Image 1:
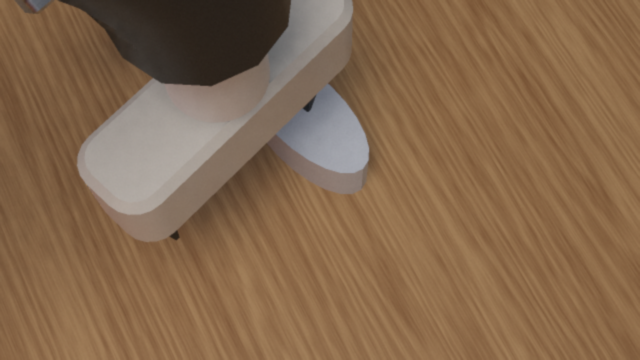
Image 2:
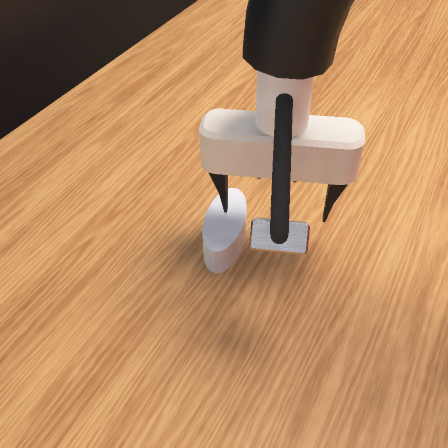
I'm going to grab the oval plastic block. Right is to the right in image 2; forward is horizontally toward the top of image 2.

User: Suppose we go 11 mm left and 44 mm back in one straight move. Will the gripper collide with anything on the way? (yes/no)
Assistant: no
